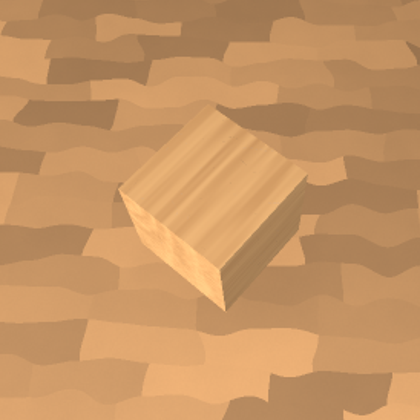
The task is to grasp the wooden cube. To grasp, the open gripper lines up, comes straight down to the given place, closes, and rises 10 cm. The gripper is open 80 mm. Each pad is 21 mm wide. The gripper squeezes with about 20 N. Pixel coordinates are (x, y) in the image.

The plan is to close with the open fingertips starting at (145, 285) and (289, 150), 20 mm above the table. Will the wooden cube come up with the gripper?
Yes.
